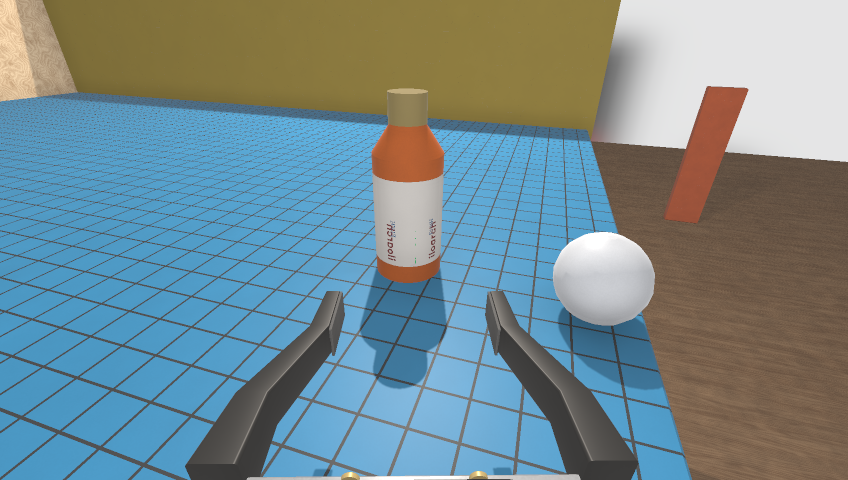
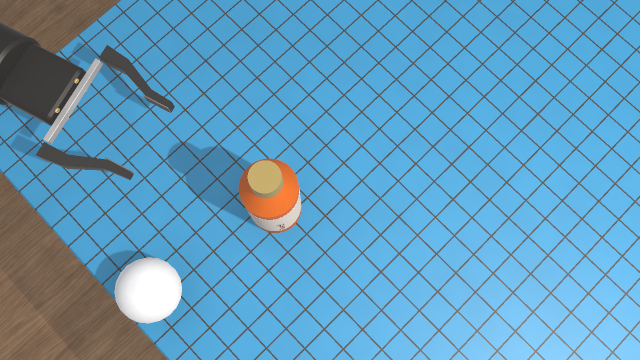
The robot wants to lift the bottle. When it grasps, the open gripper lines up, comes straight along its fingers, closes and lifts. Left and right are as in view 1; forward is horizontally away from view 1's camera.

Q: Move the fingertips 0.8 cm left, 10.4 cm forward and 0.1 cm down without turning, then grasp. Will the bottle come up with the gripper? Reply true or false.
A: false

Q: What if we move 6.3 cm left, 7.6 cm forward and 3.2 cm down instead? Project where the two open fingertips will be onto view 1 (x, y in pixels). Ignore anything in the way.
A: (277, 272) and (376, 272)

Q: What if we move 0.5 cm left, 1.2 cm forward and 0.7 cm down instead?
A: (339, 300) and (472, 300)

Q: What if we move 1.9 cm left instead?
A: (304, 302) and (447, 302)

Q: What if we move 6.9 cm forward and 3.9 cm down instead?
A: (367, 286) and (466, 286)

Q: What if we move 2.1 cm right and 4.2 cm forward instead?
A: (394, 258) and (512, 258)

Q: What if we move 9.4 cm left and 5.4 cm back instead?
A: (54, 393) and (248, 392)

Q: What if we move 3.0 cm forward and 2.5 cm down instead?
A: (357, 305) and (475, 305)

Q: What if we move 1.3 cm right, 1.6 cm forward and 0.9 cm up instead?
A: (372, 269) and (507, 269)
